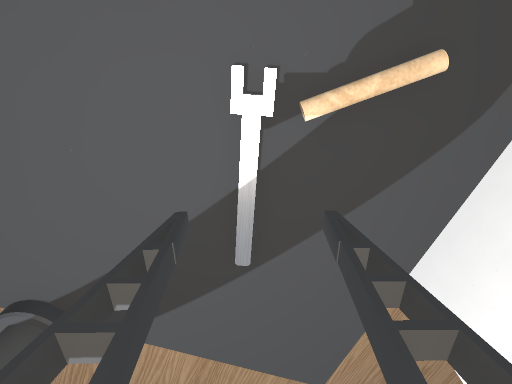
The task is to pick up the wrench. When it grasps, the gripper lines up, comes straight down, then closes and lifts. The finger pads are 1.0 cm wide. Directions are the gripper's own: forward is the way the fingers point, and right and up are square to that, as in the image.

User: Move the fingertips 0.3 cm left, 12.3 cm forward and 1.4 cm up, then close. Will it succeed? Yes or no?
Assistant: Yes

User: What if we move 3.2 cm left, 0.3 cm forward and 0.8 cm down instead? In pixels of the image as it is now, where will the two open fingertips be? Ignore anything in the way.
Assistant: (126, 233) and (255, 232)

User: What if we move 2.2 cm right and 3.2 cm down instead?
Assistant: (238, 274) and (360, 273)
